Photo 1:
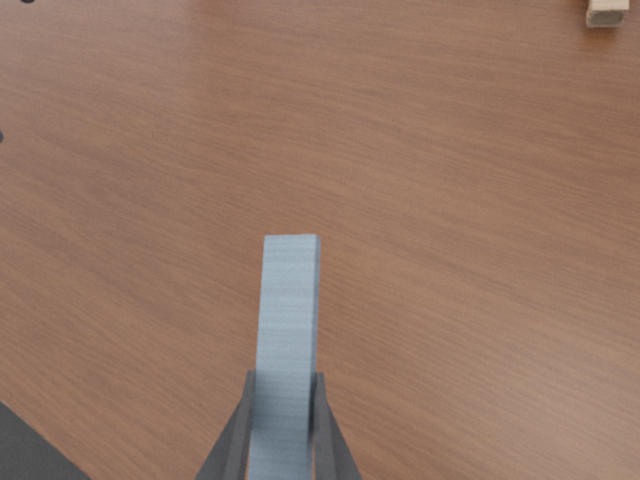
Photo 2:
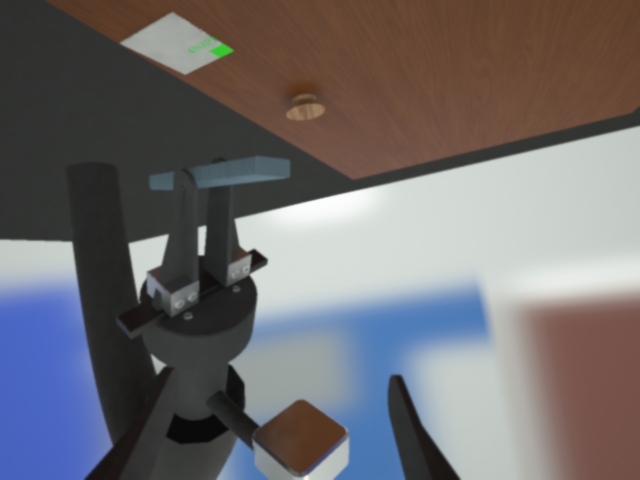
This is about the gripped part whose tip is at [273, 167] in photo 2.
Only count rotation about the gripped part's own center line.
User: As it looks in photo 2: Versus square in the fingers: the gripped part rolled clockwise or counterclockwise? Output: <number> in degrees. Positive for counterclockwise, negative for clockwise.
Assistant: -19
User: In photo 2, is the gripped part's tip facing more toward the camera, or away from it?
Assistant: Toward
